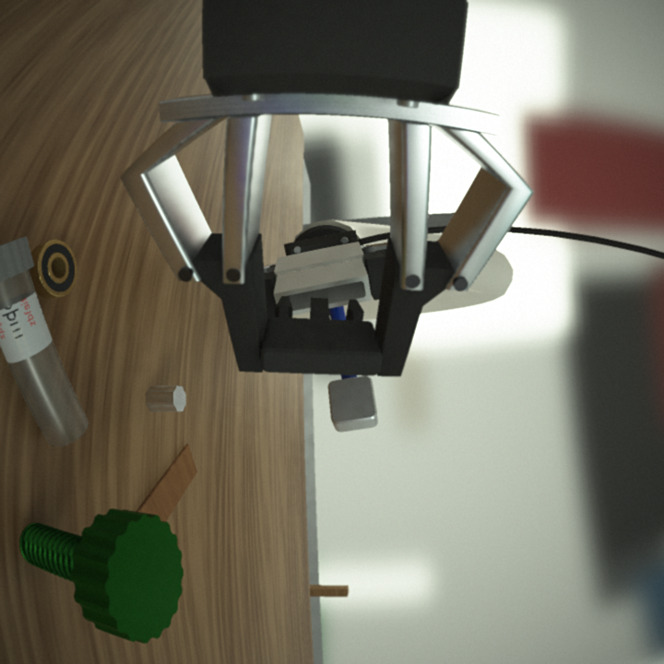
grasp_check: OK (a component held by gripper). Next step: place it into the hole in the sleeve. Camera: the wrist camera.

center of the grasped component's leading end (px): [318, 304]
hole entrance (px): [323, 296]
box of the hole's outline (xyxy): [279, 280, 366, 312]
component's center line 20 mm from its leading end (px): [320, 327]
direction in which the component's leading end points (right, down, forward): [-0.05, -0.51, 0.86]
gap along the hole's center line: 0.44 cm
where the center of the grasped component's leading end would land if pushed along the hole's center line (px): [318, 300]
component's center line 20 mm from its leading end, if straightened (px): [320, 327]

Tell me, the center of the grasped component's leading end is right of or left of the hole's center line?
left

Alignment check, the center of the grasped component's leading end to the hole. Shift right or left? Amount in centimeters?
0.20 cm right

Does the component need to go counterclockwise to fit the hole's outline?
Yes

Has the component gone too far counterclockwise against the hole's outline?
No

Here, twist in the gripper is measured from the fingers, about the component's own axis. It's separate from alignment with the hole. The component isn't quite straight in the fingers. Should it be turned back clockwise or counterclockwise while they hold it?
It should be turned back counterclockwise, 2 degrees.

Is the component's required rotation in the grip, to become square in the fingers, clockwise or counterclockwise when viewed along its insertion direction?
Counterclockwise

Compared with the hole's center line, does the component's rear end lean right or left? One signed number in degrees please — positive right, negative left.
0

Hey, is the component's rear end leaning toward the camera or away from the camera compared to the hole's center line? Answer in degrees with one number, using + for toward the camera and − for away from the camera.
0

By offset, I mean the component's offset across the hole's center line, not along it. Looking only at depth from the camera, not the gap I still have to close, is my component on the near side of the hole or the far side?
It's on the far side.

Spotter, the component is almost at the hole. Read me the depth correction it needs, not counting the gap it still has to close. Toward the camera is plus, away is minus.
+1.6 mm
